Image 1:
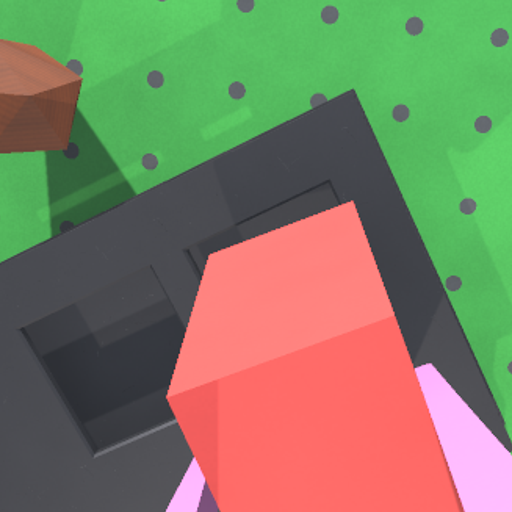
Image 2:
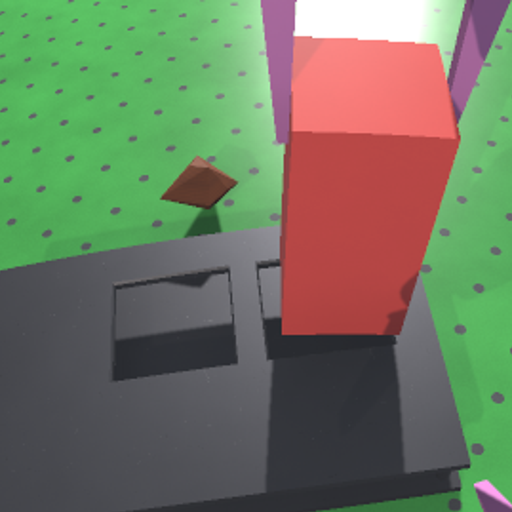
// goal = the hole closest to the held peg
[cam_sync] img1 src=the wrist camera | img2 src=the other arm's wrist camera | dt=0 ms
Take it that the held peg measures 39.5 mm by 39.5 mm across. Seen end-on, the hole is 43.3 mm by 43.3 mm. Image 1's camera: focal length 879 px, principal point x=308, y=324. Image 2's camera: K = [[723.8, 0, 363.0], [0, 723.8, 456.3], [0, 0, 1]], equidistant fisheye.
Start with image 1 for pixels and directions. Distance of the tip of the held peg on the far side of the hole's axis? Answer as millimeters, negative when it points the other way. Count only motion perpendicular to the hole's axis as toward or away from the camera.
-2

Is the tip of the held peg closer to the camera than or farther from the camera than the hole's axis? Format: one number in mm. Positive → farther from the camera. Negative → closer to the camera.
-2

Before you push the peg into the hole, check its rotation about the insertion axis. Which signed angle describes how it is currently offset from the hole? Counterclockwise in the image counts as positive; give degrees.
-5°

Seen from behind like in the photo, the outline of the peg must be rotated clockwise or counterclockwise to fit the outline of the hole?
counterclockwise

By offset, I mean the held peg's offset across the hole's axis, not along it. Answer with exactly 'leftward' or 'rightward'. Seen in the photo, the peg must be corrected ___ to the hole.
leftward

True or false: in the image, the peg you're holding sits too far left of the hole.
False

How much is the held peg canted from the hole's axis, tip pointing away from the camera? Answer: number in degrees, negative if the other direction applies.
0

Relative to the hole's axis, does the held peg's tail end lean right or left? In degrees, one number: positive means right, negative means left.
6

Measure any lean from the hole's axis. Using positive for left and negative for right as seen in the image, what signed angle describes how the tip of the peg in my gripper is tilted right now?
6°
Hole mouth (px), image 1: x=291, y=287
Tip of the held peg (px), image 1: x=307, y=296
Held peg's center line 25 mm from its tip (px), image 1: x=310, y=328
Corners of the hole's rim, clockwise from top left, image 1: x=185, y=250, x=328, y=183, x=395, y=324, x=256, y=385
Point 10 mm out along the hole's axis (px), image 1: x=287, y=298
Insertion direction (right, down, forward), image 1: [0.07, -0.31, 0.95]
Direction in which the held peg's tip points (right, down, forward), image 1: [-0.03, -0.34, 0.94]
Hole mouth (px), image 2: x=323, y=300
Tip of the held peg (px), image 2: x=338, y=286
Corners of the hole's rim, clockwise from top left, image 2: x=257, y=263, x=372, y=250, x=394, y=343, x=268, y=358
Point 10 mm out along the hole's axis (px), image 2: x=323, y=283
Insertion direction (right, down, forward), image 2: [-0.04, 0.43, 0.90]
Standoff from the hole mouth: 10 mm
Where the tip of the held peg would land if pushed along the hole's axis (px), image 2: x=337, y=303
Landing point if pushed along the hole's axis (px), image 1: x=310, y=286
